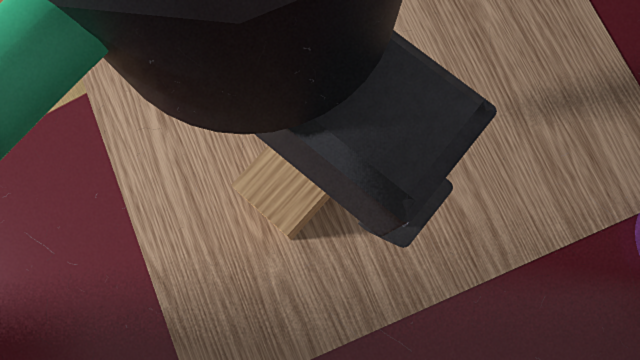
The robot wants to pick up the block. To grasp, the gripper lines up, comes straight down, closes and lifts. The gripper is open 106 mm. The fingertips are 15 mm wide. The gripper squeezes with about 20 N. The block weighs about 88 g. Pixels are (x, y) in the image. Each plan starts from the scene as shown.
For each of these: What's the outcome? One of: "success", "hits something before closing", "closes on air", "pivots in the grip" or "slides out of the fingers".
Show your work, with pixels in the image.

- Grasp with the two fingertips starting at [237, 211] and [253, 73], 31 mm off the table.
Way in: clear.
The fingers overlap it by 19 mm from their tips.
They meet a corner or a slope.
That's too steep for friction to hold.
Answer: slides out of the fingers

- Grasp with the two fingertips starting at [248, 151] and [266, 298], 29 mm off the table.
Way in: clear.
The fingers overlap it by 20 mm from their tips.
They meet a corner or a slope.
That's too steep for friction to hold.
Answer: slides out of the fingers

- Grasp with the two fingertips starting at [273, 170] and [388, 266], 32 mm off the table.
Way in: a finger hits the block at [276, 158].
Answer: hits something before closing

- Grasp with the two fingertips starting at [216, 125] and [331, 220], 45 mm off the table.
Way in: clear.
The fingers overlap it by 5 mm from their tips.
Width at the pads: 51 mm
Once gripped, the pads press on it head-on.
Weight: about 88 g
Center of mass: [289, 185], 2 mm horizontally from the middle of where it's gripped
The pads can hold that.
Answer: success

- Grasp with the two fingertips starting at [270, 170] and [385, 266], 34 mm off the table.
Way in: a finger hits the block at [273, 158].
Answer: hits something before closing
